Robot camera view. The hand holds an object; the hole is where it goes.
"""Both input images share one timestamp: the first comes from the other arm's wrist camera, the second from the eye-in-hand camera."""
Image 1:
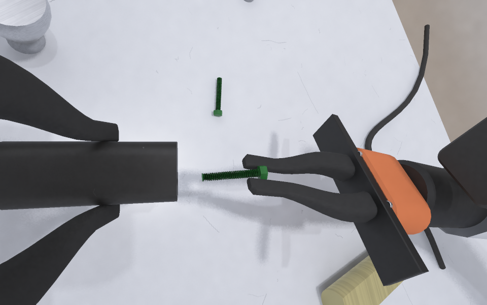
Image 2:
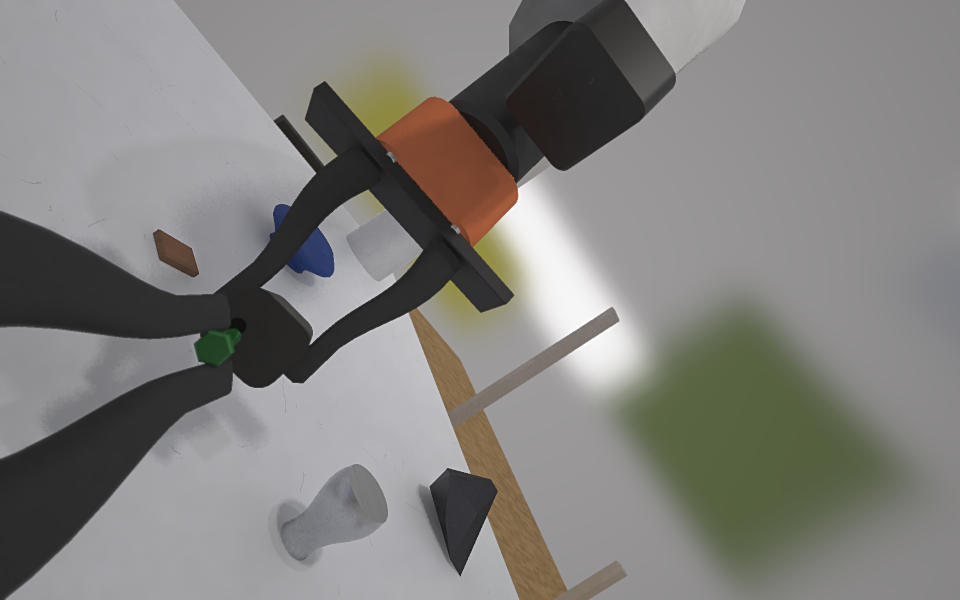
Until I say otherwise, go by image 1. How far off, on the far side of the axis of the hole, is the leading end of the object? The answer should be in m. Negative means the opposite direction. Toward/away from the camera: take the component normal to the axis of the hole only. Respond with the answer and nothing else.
0.001

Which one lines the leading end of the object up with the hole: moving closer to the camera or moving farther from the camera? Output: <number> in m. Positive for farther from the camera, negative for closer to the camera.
-0.001
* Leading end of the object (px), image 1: [202, 177]
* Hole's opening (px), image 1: [177, 182]
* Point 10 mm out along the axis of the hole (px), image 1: [201, 182]
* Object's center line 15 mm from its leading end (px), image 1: [235, 174]
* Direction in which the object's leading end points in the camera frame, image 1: [-0.97, 0.06, -0.22]
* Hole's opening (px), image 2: [237, 326]
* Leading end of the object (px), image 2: [232, 336]
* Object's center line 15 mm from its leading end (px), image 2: [223, 341]
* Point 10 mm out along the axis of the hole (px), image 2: [230, 327]
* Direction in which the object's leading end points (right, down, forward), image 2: [-0.33, -0.01, 0.95]
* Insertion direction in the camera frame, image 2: [-0.30, 0.02, 0.95]
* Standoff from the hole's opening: 0.010 m
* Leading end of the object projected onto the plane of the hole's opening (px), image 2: [239, 334]
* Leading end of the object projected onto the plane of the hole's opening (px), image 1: [177, 178]
